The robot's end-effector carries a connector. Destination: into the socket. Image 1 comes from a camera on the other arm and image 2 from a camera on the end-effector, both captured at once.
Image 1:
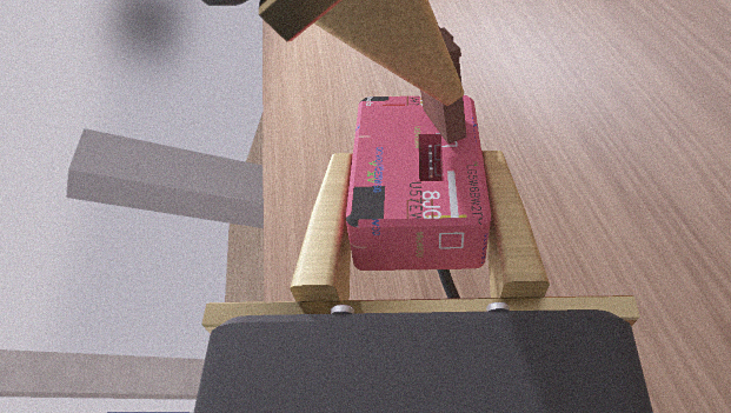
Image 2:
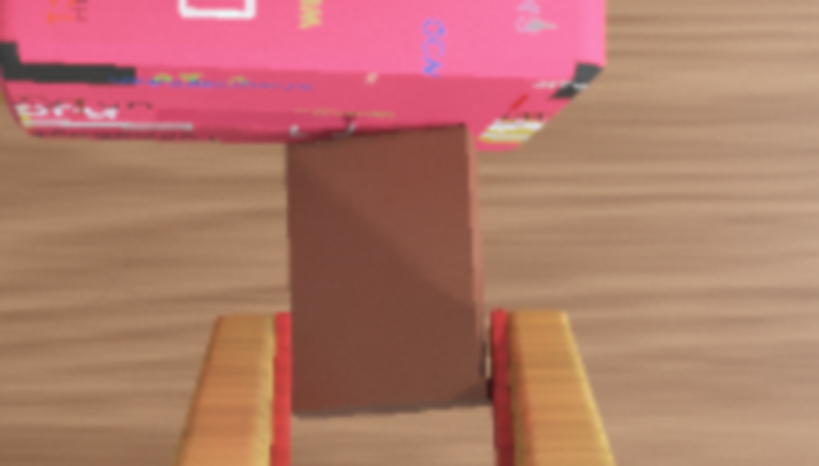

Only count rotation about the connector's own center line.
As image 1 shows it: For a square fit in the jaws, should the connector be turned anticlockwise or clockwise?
clockwise

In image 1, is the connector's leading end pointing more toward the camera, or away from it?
away

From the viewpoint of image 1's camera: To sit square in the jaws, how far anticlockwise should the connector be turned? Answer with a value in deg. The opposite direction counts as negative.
-12
